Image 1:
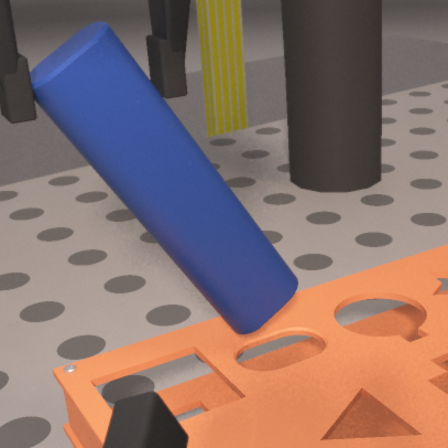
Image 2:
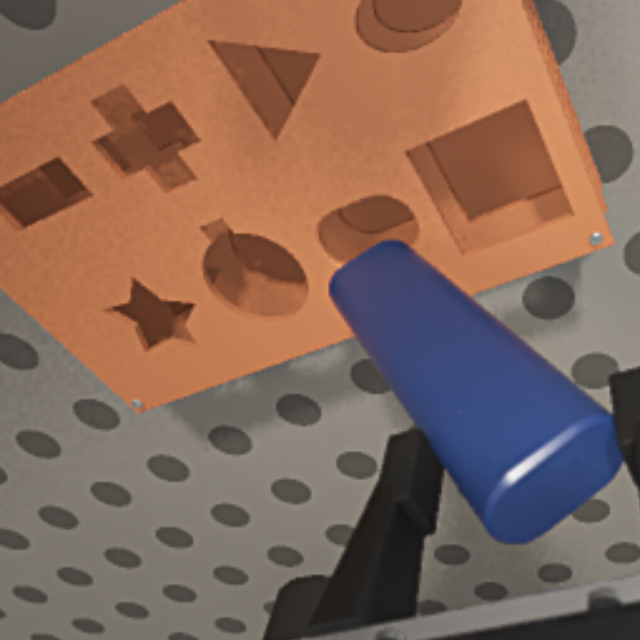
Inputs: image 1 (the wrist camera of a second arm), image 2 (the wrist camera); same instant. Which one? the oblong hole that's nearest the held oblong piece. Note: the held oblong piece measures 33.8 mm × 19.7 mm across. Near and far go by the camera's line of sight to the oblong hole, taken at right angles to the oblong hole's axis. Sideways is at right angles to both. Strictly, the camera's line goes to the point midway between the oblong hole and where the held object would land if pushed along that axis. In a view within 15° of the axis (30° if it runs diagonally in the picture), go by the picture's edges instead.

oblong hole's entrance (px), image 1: (280, 348)
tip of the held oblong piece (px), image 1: (266, 305)
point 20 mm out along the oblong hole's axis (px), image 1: (278, 304)
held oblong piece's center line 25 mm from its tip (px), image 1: (233, 264)
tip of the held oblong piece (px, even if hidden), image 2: (372, 275)
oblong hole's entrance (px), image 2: (367, 234)
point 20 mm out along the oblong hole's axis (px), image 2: (355, 262)
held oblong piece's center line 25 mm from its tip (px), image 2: (395, 300)
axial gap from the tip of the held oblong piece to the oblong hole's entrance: 16.4 mm
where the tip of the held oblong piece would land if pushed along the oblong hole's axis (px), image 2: (381, 252)
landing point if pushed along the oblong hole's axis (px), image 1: (268, 340)

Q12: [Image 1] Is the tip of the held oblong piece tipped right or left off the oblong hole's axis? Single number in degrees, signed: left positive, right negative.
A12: -28

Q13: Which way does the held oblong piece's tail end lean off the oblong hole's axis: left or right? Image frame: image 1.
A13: left

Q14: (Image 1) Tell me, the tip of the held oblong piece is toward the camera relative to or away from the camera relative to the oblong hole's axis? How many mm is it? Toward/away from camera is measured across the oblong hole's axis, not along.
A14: 7.0 mm away

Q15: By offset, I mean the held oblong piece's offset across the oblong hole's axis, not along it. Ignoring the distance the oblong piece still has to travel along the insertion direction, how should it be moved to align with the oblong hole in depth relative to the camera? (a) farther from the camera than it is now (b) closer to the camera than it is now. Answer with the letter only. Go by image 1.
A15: b

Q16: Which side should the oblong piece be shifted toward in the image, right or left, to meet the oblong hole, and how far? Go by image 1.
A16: Right, 5.1 mm

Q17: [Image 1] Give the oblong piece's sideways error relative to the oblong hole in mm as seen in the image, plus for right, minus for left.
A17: -5.1 mm

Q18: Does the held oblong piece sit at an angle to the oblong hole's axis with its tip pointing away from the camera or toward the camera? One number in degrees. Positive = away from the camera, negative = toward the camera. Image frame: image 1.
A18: +15

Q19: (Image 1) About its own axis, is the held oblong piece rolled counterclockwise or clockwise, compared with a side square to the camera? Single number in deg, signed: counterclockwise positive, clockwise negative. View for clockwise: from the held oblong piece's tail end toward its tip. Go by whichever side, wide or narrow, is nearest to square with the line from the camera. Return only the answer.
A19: +8

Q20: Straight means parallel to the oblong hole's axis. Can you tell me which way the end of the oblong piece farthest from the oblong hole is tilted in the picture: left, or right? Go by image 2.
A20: Right

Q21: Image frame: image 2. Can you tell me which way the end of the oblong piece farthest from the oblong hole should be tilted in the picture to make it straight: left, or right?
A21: Left
